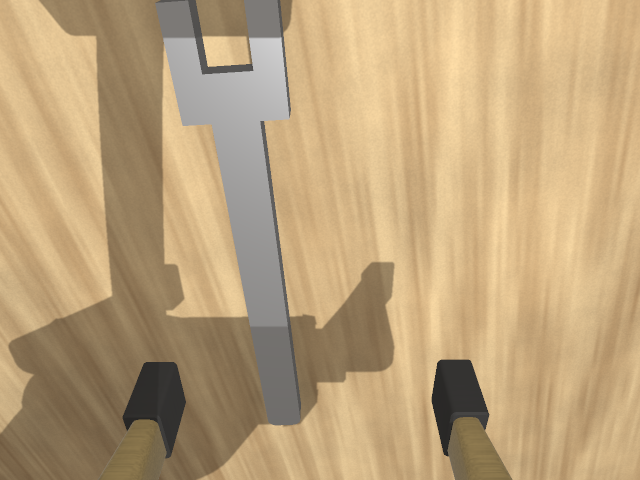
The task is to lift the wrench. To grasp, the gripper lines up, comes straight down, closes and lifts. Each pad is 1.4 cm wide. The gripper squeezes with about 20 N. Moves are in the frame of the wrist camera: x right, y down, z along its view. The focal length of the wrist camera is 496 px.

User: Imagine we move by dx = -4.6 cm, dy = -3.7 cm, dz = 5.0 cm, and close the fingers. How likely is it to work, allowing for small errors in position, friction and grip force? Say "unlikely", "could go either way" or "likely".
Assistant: could go either way
